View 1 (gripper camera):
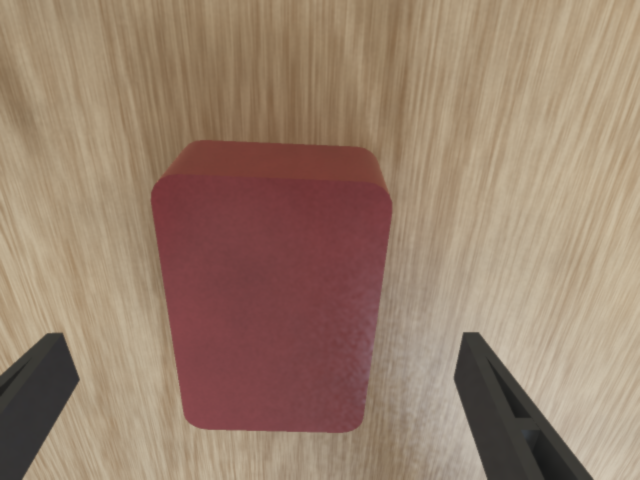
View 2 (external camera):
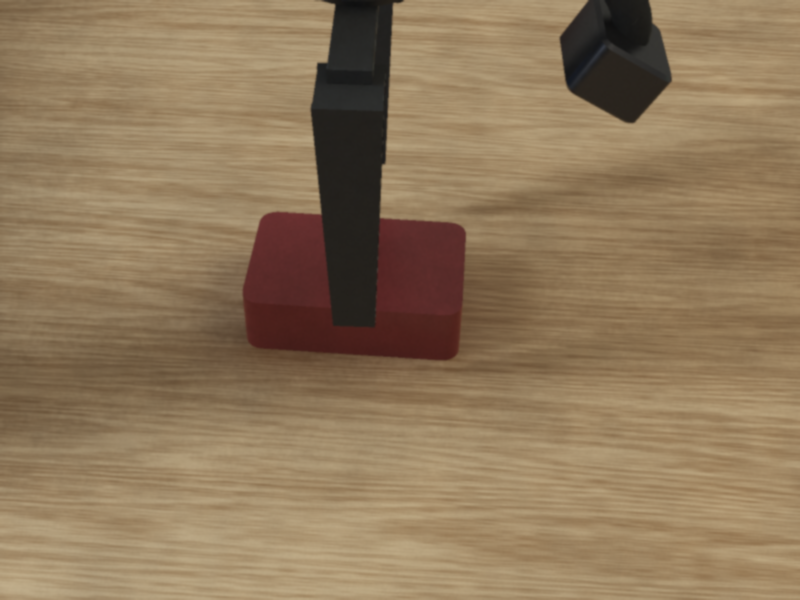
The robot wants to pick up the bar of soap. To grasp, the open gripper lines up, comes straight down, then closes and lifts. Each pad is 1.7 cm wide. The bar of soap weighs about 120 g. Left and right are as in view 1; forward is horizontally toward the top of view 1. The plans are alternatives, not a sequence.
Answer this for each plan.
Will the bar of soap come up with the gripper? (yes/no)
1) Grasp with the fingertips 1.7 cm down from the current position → yes
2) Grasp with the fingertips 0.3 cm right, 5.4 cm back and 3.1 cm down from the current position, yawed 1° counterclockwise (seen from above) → no
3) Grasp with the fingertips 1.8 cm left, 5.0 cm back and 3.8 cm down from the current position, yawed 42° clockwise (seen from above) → no
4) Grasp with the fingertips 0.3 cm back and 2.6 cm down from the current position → yes
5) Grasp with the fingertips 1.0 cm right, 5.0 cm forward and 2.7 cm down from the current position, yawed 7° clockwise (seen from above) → no
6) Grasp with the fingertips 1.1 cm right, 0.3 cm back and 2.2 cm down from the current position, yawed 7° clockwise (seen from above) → yes
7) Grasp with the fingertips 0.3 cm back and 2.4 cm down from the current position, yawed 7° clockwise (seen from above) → yes
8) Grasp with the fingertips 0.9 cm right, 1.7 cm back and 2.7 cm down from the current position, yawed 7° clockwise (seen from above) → yes
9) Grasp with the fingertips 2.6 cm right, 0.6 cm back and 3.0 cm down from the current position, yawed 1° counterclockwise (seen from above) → no
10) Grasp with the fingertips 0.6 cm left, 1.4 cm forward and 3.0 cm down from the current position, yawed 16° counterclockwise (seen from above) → yes
